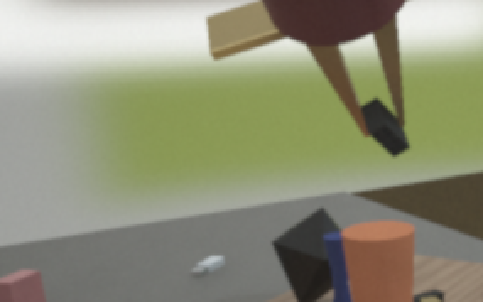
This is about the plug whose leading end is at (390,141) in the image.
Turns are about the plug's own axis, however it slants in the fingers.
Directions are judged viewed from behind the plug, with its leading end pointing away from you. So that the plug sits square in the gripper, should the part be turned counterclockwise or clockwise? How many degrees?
17.8° counterclockwise
